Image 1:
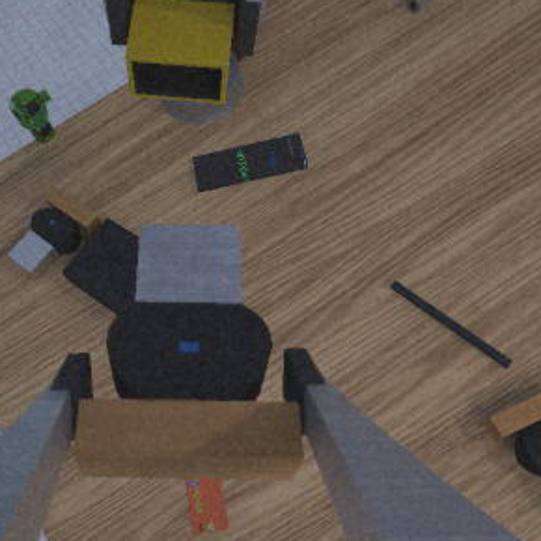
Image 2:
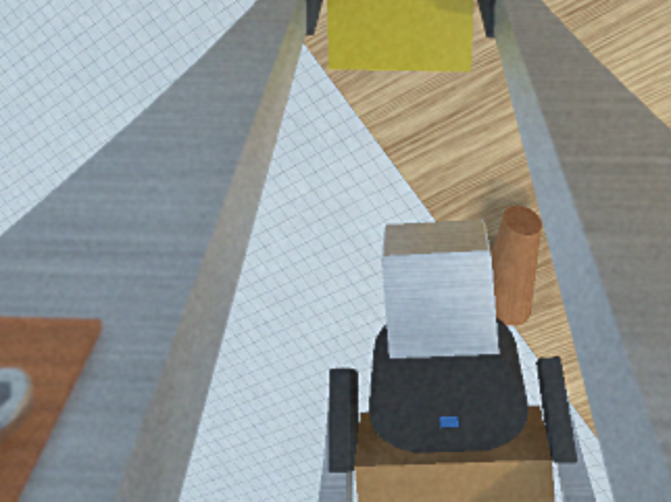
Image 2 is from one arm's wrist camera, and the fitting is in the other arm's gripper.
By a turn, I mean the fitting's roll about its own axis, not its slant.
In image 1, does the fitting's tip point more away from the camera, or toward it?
away
